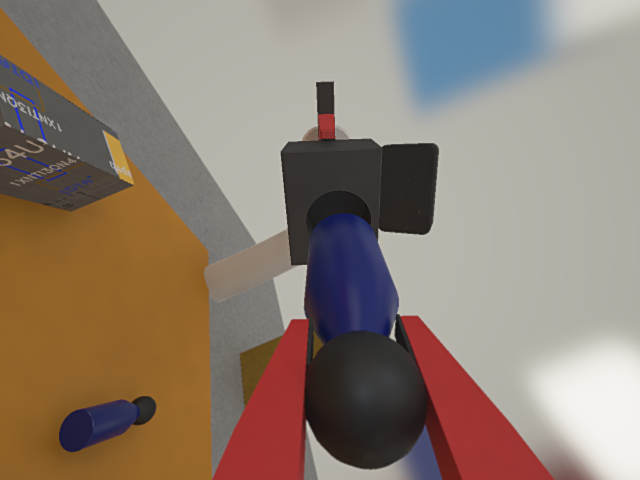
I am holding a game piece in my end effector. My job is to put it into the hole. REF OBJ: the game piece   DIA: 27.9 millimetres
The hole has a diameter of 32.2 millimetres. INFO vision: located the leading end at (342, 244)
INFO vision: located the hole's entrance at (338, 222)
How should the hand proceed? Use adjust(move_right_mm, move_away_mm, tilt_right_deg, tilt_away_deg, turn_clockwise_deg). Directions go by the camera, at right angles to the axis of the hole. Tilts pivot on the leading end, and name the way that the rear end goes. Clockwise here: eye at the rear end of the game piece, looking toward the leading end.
adjust(-0.4, 0.1, 0, 0, 0)
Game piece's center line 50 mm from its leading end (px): (354, 325)
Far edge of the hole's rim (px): (342, 250)
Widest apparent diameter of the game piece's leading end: 64 px
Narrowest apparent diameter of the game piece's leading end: 57 px
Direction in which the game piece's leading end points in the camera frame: [0.00, -0.43, 0.90]
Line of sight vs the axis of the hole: 22.0°
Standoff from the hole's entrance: 25 mm
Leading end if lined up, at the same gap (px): (341, 244)
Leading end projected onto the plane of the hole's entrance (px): (339, 221)
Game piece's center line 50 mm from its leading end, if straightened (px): (354, 326)
